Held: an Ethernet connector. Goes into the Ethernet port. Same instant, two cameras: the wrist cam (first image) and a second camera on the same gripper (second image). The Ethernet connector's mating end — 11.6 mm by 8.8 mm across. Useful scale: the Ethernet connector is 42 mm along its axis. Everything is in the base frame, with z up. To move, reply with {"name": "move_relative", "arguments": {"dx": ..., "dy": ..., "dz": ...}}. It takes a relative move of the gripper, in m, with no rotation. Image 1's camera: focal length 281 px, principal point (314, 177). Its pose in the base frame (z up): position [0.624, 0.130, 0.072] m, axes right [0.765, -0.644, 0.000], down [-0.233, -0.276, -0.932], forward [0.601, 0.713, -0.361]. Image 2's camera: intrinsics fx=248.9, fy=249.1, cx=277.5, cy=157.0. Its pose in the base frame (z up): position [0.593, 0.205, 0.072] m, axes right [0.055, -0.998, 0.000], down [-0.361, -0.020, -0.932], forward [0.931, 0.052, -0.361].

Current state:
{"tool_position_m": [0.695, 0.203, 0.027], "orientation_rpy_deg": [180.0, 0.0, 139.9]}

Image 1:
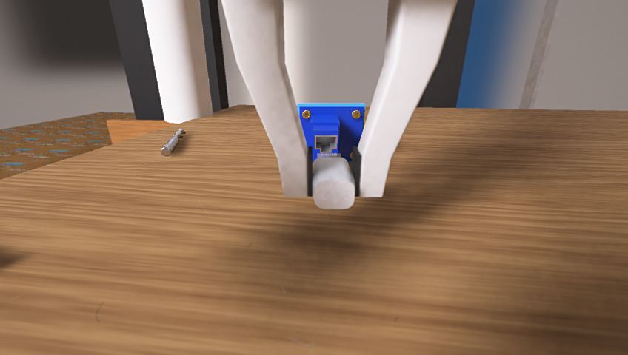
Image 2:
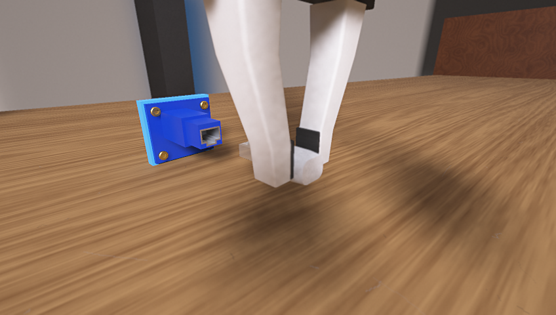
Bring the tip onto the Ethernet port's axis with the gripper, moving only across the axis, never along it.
{"name": "move_relative", "arguments": {"dx": 0.000, "dy": 0.000, "dz": 0.000}}
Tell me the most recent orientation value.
[180.0, 0.0, 139.9]
